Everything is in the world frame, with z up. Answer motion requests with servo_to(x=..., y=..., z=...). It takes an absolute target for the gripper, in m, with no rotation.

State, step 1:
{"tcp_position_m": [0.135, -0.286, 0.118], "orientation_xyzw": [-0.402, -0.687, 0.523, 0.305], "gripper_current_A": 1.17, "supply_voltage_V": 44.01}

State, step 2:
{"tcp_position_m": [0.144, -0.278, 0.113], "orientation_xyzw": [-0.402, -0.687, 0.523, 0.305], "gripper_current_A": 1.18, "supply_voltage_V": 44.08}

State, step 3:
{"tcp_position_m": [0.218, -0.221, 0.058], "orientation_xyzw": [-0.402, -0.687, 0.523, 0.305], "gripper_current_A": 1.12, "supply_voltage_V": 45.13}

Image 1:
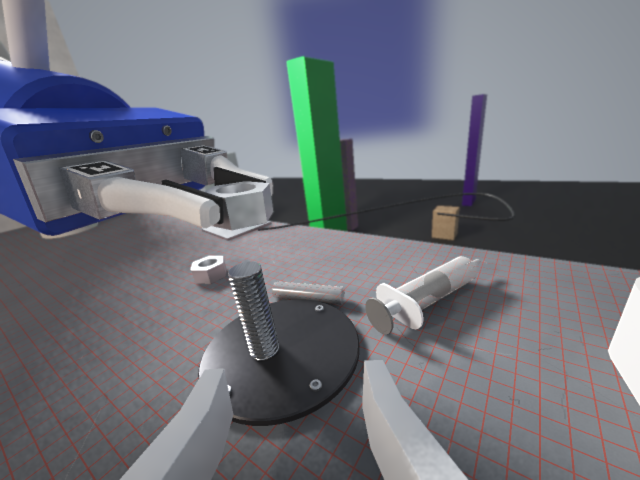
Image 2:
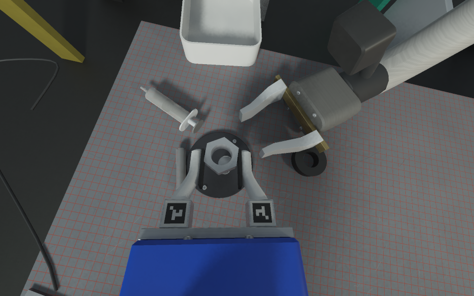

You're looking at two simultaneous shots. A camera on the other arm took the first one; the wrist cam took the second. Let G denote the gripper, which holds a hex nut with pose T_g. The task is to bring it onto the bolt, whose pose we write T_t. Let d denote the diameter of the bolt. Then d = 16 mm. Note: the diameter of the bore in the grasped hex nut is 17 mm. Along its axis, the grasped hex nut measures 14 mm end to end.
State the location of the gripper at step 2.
[0.144, -0.278, 0.113]
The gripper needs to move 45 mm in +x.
servo_to(x=0.263, y=-0.221, z=0.058)
